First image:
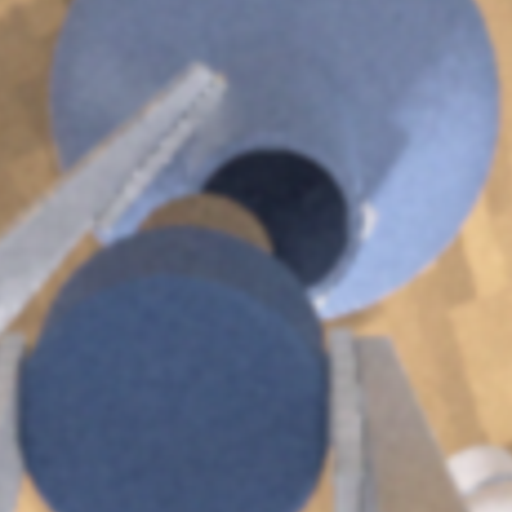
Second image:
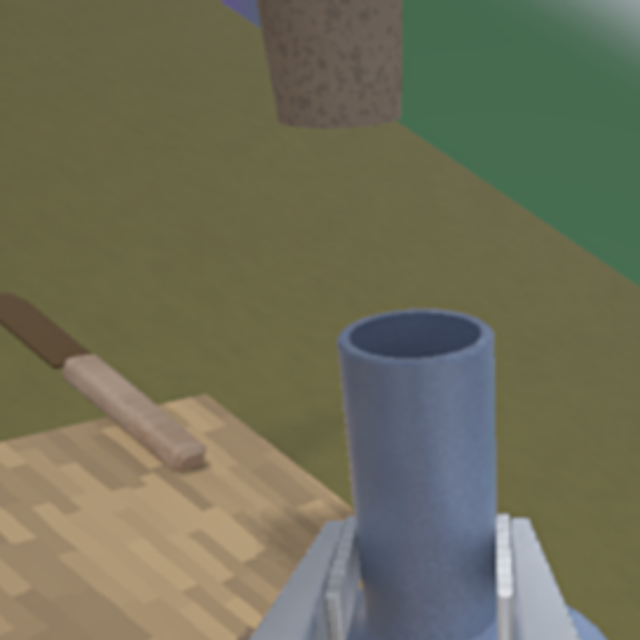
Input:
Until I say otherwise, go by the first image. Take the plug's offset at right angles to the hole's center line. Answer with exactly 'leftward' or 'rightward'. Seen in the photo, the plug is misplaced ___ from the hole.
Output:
leftward
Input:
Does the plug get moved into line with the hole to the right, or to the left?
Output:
right
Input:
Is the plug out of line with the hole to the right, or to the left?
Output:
left
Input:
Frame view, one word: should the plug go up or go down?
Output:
down
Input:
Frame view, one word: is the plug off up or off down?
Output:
up
